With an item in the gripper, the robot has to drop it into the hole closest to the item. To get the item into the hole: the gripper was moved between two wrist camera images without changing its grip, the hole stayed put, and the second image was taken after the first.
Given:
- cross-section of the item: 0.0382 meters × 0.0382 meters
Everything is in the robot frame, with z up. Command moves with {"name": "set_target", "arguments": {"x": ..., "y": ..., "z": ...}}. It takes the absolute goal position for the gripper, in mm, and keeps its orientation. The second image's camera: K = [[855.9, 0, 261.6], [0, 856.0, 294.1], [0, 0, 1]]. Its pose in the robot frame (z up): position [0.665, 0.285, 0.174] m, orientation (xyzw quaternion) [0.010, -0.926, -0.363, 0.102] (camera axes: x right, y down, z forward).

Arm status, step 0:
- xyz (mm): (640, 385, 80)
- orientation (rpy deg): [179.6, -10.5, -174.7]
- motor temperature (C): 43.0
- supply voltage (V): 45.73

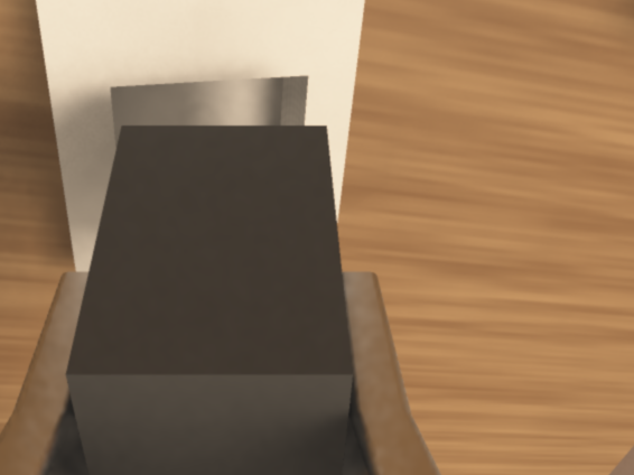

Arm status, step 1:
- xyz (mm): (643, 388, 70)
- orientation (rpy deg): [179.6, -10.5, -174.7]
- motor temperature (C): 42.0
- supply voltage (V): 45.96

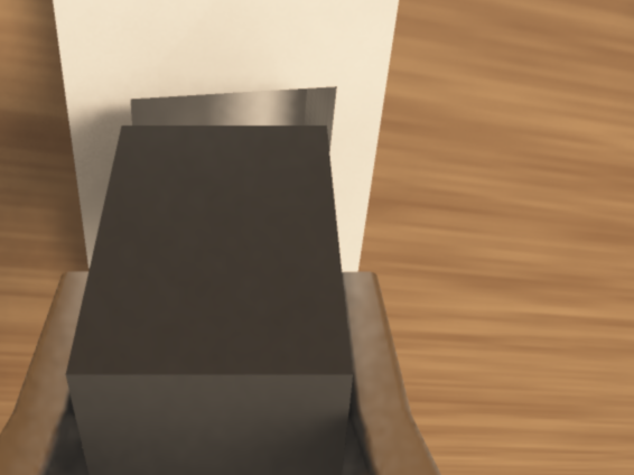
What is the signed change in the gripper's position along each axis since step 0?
(3, 3, -10)

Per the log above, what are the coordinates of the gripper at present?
(643, 388, 70)

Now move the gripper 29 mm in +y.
{"name": "set_target", "arguments": {"x": 643, "y": 417, "z": 70}}
